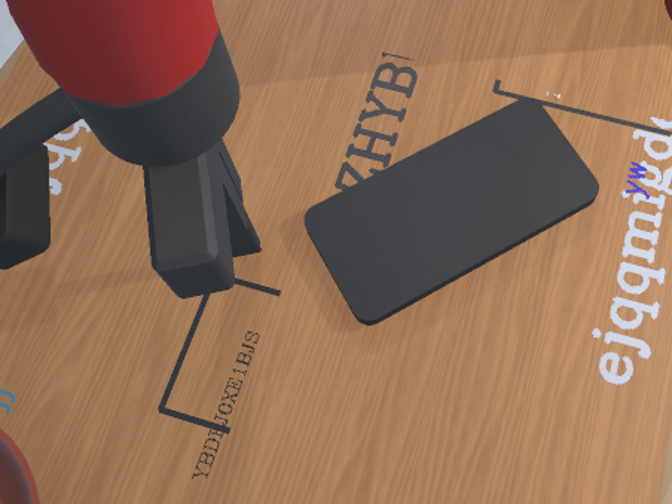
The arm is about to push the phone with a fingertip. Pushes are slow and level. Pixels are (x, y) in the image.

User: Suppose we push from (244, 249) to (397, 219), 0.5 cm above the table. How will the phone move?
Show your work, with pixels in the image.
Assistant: In the image, it goes mostly right.
The center of mass is at (452, 206).
The push's line passes through the center of mass.
Pushing right, through the center of mass, slides it with almost no turn.
Answer: It slides along with almost no turn.
